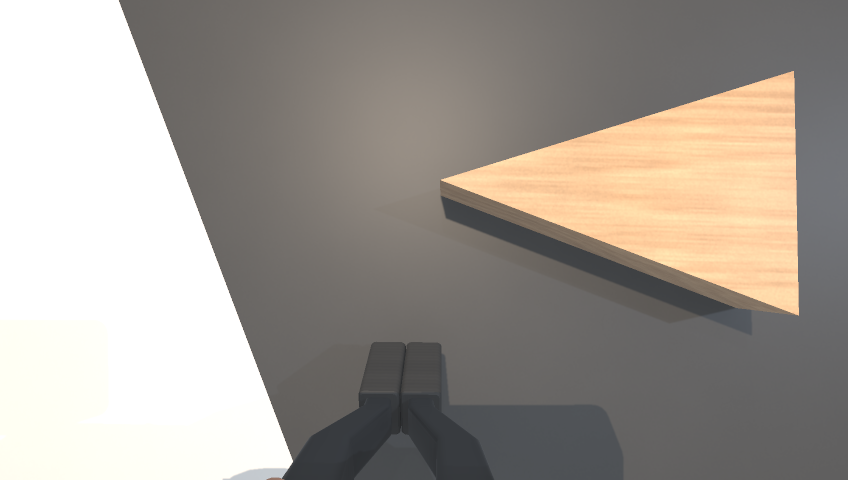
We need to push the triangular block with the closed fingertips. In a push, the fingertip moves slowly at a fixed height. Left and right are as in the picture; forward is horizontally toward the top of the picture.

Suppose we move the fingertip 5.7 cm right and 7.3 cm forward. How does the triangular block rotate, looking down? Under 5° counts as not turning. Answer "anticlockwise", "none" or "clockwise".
clockwise

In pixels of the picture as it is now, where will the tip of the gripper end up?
(596, 112)

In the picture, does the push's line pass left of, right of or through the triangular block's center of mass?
Left of it
